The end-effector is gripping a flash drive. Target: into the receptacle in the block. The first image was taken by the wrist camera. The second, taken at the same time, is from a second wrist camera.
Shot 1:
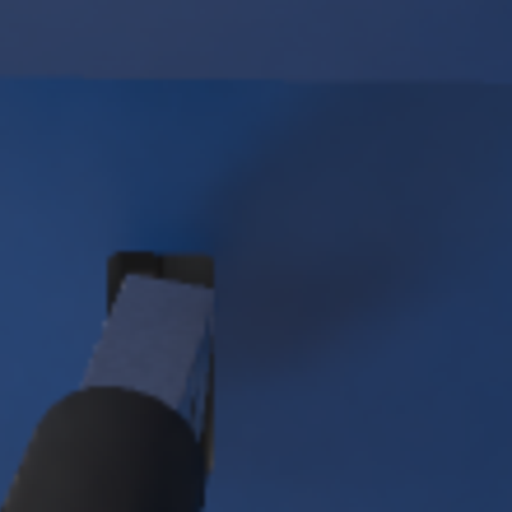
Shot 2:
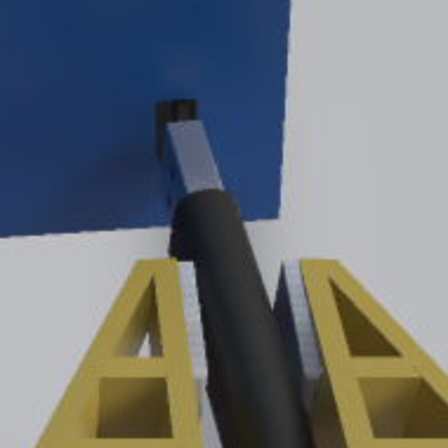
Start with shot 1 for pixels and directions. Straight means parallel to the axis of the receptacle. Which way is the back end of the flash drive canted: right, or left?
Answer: It's canted left.
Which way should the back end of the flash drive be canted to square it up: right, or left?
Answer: It should be canted right.
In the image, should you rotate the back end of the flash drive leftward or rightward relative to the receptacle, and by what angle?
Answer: Rightward, 8°
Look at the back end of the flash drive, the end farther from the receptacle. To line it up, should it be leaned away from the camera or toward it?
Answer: Away
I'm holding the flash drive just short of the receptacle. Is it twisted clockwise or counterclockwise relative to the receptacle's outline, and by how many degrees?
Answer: Clockwise, 5 degrees.
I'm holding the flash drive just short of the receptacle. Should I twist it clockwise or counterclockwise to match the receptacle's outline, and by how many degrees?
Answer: Counterclockwise, 5 degrees.
